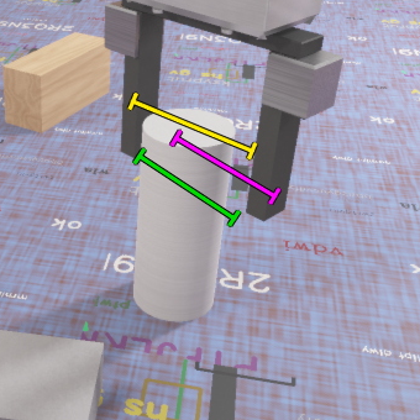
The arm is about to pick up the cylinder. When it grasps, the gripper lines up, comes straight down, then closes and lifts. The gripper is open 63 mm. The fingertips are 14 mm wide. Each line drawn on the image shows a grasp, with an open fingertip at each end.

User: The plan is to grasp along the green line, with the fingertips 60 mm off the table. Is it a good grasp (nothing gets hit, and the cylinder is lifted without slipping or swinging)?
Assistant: Yes.
